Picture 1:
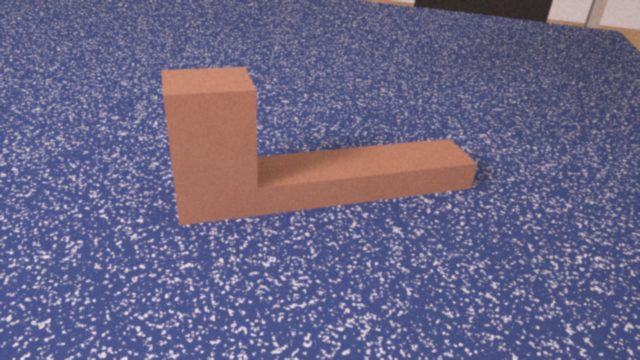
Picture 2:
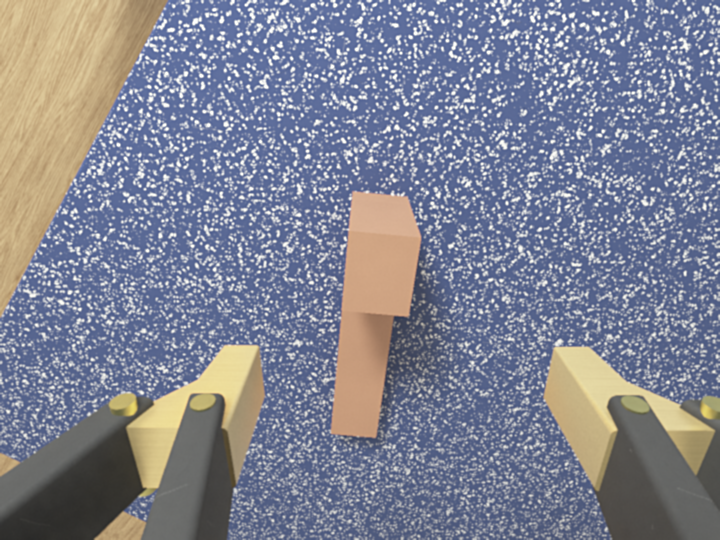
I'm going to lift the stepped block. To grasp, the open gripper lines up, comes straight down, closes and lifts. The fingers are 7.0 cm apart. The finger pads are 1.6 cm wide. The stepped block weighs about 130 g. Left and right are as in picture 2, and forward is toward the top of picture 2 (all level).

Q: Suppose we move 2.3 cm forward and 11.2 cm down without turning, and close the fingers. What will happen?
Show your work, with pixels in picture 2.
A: Open fingertips: [308, 180] and [462, 180]
Their height above the table: 4.3 cm
Way in: clear.
Between the pads: nothing. They close 0.8 cm to the side of it.
Answer: The fingers miss it, and close on air.
